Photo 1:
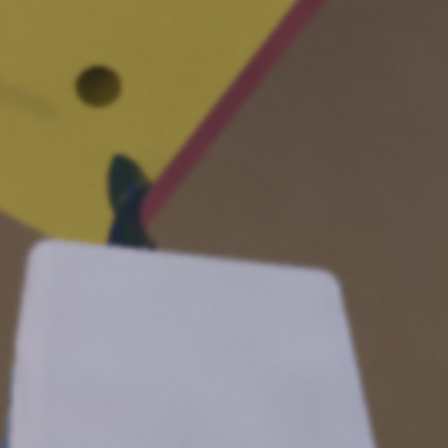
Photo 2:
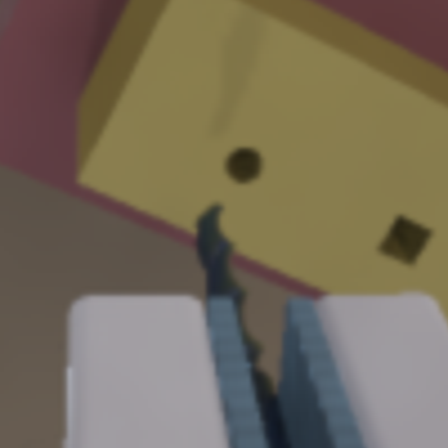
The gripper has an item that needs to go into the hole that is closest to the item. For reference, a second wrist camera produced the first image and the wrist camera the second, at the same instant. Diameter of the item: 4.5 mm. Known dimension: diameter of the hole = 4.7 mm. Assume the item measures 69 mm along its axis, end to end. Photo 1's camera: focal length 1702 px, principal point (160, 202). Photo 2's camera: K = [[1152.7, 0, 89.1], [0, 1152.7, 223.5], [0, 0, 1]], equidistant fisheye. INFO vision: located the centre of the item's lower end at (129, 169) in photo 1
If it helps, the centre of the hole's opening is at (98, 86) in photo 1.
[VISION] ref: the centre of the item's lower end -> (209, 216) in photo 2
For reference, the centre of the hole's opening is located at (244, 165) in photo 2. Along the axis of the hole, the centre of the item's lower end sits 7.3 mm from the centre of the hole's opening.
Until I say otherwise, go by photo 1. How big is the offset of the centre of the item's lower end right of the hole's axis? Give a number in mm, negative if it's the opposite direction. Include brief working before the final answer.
Leading end at (129, 169), hole at (98, 86)
Gap along the axis ≈ 7.3 mm
Pushed straight in, it lands at (128, 133)
Its miss has a component of 29.3 px right
Scale that way ≈ 10.02 px/mm
Offset = 29.3 / 10.02 = 2.9 mm
Answer: +2.9

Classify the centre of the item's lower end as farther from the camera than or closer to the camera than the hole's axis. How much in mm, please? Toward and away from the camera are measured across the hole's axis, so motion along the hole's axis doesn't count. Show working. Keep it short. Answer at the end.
Photo 1: leading end at (129, 169), hole at (98, 86)
Photo 2: leading end at (209, 216), hole at (244, 165)
Let g be the gap along the axis, d the offset away from photo 1's camera, and s the offset to the right in photo 1
s ≈ 2.9 mm
In photo 1 it looks 8.1 mm out along the axis: 0.45 g + 0.89 d - 0.02 s = 8.1
In photo 2 it looks -5.9 mm across the axis (right is positive): -0.98 d - 0.2 s = -5.9
Solving: g = 7.4 mm, d = 5.4 mm
Answer: 5.4 mm farther
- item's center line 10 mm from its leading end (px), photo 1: (131, 223)
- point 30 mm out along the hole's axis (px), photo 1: (98, 247)
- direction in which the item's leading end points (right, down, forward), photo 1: [-0.03, -0.51, 0.86]
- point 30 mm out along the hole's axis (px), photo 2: (281, 273)
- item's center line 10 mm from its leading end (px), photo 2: (217, 253)
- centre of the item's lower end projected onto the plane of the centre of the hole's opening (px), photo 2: (203, 193)
